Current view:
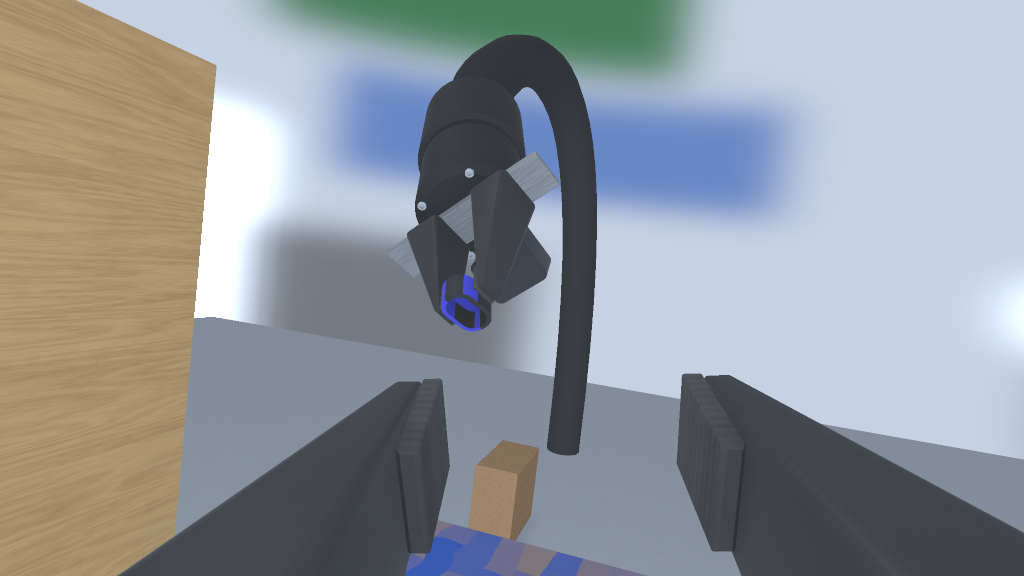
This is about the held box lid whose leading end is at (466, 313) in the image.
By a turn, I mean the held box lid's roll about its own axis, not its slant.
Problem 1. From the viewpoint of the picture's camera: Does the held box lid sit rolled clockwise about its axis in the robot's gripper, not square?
No
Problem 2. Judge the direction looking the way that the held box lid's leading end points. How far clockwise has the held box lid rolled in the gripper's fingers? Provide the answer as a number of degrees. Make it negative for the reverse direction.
+5
